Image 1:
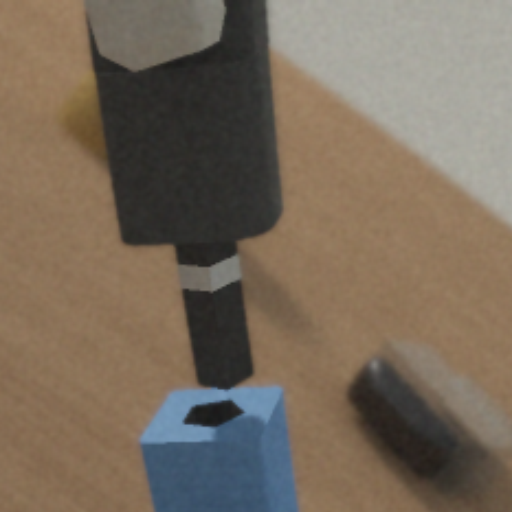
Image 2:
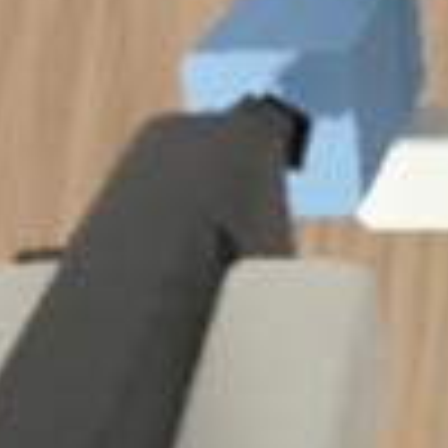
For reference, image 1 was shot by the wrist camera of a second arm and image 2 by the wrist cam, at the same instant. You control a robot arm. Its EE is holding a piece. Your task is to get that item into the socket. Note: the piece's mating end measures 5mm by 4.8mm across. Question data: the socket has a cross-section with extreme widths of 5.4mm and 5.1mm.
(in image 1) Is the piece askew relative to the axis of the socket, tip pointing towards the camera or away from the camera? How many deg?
away, 6°
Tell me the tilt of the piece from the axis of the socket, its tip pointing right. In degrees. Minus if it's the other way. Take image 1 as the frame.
1
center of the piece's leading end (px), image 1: (225, 376)
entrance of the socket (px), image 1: (212, 413)
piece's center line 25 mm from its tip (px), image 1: (186, 96)
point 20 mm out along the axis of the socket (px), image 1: (181, 193)
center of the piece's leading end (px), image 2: (253, 130)
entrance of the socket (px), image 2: (272, 135)
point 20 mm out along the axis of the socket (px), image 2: (182, 271)
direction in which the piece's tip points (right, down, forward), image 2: [-0.01, -0.39, 0.92]
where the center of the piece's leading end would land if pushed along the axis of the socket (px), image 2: (267, 110)
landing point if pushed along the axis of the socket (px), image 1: (230, 412)
